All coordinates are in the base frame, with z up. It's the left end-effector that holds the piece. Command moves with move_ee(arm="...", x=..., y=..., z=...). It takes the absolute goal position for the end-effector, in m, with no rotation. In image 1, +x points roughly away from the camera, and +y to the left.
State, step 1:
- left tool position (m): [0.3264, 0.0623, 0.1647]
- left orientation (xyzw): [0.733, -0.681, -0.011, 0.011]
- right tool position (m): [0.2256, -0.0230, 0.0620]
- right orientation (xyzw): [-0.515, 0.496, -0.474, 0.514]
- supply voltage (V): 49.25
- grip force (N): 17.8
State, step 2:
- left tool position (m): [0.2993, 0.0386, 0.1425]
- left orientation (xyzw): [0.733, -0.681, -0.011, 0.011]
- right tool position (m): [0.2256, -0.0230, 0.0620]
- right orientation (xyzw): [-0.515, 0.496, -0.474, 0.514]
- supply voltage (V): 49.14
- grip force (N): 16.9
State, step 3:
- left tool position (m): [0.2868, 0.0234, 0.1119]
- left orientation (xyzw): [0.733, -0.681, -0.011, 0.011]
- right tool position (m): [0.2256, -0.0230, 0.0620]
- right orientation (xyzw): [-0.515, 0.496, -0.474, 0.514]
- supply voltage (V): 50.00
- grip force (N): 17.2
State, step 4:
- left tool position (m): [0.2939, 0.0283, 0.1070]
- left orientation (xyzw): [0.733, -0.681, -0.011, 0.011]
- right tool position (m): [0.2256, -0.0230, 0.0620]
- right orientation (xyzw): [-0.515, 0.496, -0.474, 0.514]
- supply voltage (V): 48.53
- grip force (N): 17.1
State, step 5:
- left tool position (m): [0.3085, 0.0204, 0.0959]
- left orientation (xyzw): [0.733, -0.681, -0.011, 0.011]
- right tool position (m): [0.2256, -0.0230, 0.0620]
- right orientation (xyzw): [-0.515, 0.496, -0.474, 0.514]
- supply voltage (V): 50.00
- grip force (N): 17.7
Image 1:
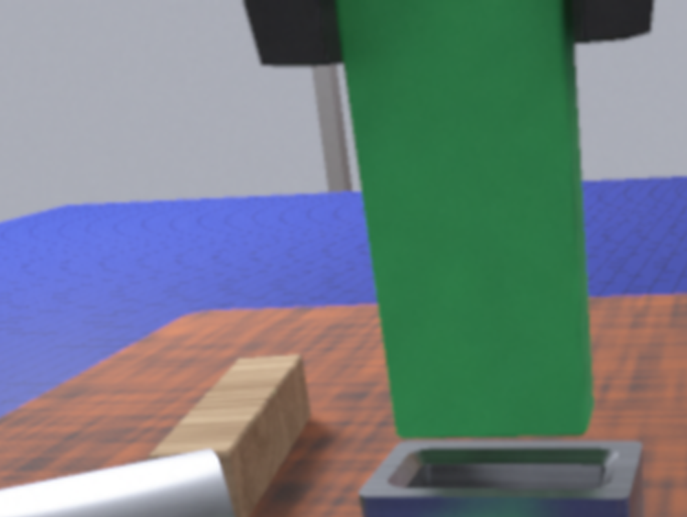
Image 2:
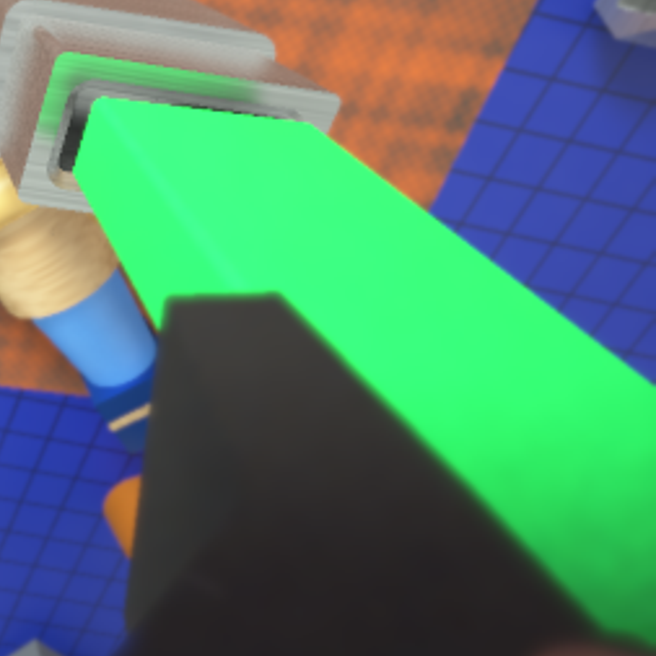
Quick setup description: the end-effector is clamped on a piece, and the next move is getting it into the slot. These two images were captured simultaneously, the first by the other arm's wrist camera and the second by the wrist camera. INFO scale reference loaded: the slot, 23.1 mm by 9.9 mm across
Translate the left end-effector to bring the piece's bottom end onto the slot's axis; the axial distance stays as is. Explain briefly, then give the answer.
Now at [0.3085, 0.0204, 0.0959]
Move by [-0.0020, -0.0007, 0.0000]
x: 0.3085 - 0.0020 = 0.3065
y: 0.0204 - 0.0007 = 0.0197
z: 0.0959 + 0.0000 = 0.0959
So: move_ee(arm="left", x=0.3065, y=0.0197, z=0.0959)

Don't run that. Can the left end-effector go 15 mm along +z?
move_ee(arm="left", x=0.3085, y=0.0204, z=0.1109)
